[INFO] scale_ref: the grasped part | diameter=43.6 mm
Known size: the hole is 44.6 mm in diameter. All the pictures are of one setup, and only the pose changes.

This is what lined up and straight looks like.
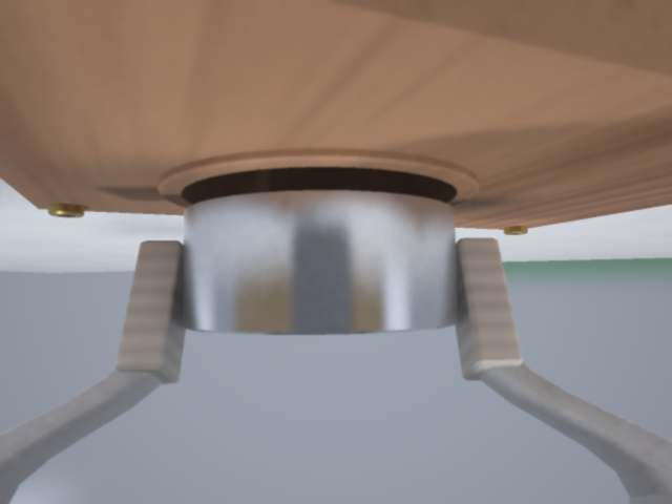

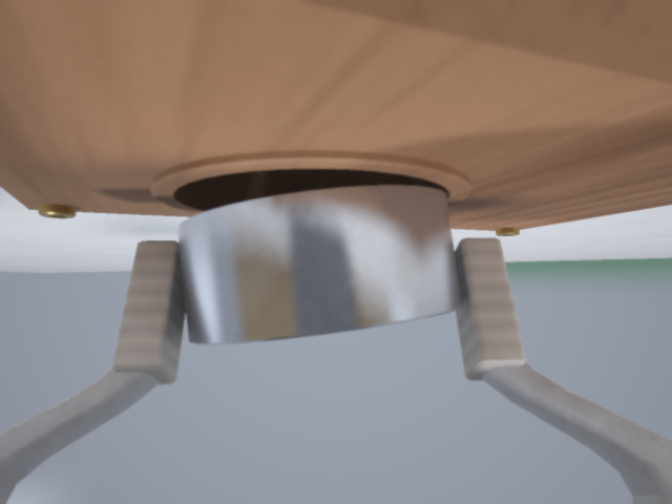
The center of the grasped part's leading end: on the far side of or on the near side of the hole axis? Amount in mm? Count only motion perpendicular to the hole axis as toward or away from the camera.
0.1 mm to the near side
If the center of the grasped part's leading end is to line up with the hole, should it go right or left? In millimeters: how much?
0.0 mm
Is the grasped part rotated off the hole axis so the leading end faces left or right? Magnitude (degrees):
6.7 deg left
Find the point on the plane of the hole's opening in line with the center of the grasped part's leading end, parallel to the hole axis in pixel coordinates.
(313, 201)
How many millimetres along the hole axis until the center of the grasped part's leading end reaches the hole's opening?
2.7 mm

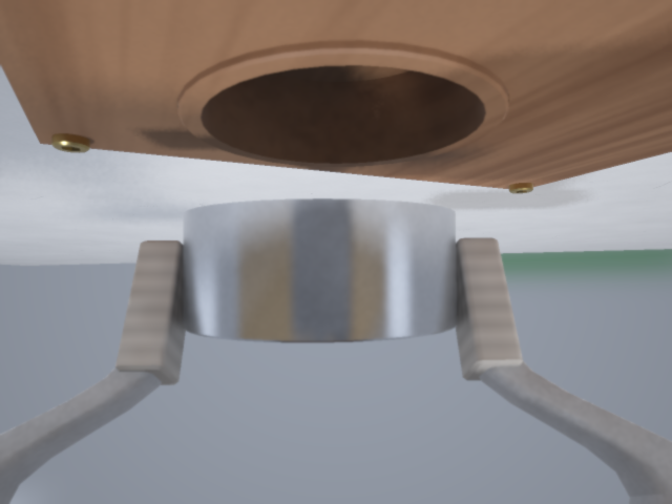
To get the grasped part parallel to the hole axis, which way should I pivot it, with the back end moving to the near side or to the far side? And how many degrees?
2.7 deg to the near side
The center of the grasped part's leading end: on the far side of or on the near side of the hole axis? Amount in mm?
2.9 mm to the far side
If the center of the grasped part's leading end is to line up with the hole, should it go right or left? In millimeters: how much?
3.8 mm right
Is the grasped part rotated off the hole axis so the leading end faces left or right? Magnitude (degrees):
0.2 deg right
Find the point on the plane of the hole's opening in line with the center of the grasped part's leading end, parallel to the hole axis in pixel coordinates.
(319, 134)
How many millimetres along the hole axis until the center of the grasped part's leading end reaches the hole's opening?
14.1 mm

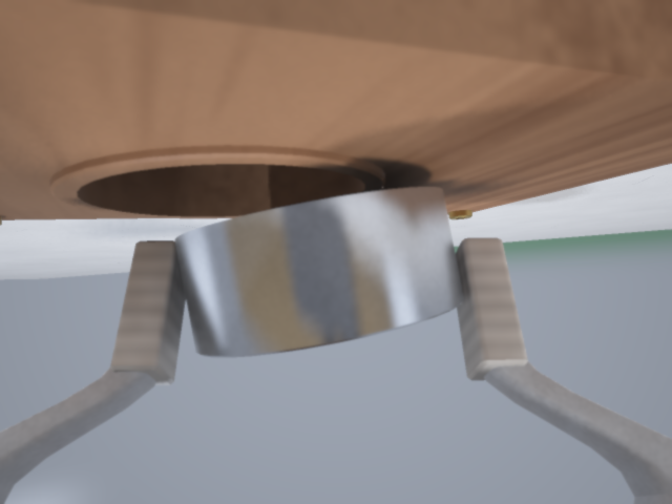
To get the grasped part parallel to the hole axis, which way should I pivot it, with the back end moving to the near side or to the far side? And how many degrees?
1.8 deg to the near side
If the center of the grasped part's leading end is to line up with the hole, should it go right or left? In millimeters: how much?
13.0 mm left
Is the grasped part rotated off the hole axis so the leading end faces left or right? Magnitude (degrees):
7.4 deg left
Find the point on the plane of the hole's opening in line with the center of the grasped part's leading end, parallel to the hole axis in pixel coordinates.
(309, 193)
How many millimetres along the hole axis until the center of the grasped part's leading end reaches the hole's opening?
4.2 mm

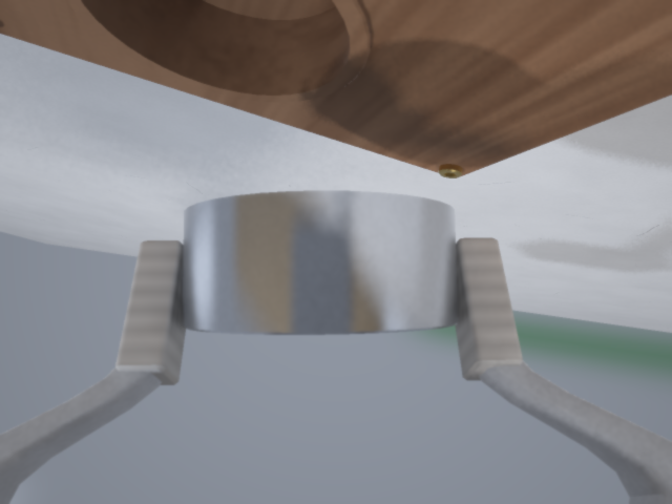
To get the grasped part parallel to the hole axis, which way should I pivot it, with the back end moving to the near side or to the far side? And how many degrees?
2.7 deg to the near side
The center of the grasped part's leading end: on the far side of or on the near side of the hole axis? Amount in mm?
1.2 mm to the far side
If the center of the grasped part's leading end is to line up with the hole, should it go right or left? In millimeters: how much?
22.7 mm left
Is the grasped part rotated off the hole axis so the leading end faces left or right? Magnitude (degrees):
11.0 deg left
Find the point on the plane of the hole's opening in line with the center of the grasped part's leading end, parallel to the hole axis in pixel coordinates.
(347, 67)
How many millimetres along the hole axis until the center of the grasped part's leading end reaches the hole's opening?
27.4 mm

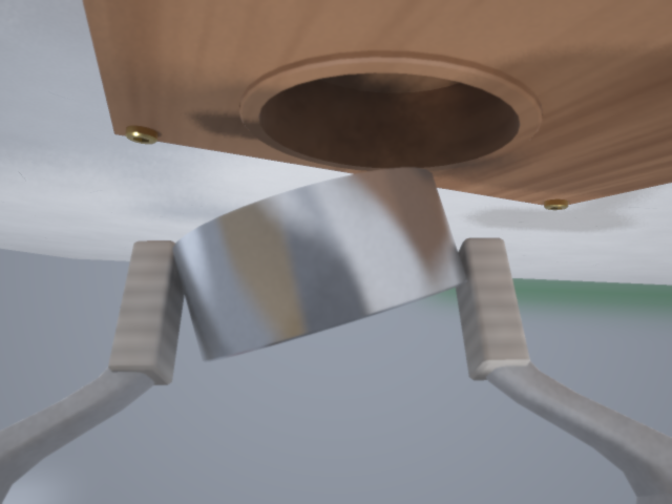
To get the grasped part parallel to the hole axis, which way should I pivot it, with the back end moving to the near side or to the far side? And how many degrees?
0.6 deg to the near side
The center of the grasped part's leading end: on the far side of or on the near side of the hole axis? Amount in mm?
3.3 mm to the near side
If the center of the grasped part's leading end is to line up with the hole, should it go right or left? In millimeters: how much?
12.7 mm right
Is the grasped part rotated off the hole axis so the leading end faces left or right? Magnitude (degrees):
20.5 deg left
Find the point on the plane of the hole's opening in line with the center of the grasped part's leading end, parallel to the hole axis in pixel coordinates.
(312, 121)
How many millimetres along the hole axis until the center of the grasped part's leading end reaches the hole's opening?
16.9 mm

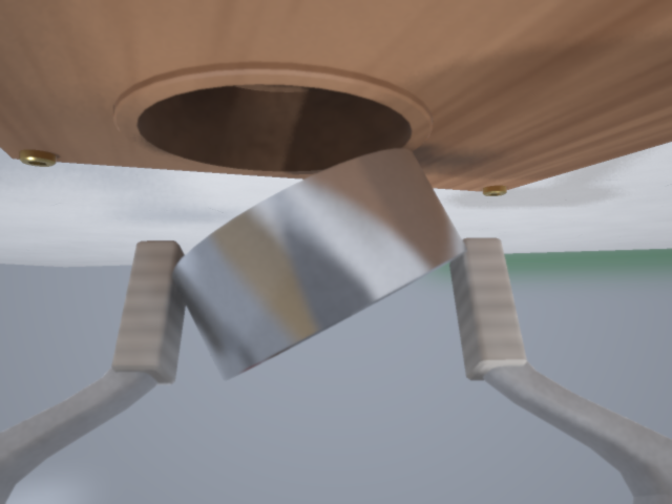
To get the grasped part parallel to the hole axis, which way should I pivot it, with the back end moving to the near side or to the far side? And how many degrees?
5.1 deg to the far side
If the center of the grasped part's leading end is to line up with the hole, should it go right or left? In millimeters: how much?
3.1 mm left
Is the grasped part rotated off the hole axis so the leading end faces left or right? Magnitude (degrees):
27.0 deg left
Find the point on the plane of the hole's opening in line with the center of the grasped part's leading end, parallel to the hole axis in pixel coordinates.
(297, 139)
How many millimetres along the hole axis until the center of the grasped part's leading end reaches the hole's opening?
14.0 mm

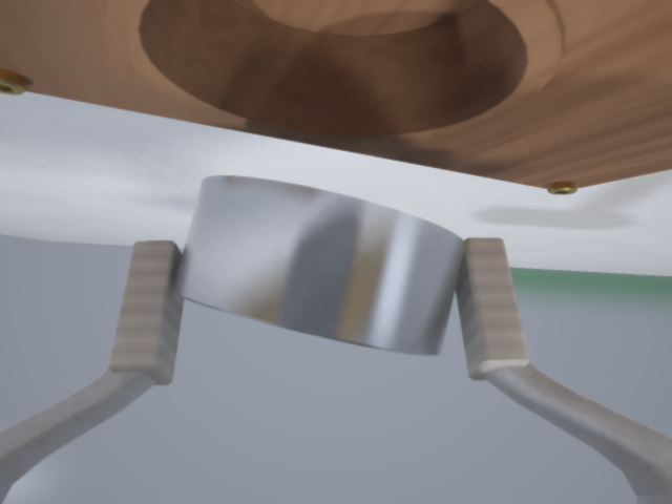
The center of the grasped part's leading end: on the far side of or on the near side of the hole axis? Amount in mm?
22.8 mm to the far side
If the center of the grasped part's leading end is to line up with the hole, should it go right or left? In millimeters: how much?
1.5 mm left
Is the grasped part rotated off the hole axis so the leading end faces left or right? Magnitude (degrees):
9.1 deg right
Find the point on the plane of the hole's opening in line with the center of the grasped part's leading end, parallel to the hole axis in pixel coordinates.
(339, 136)
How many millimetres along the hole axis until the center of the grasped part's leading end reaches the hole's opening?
14.0 mm
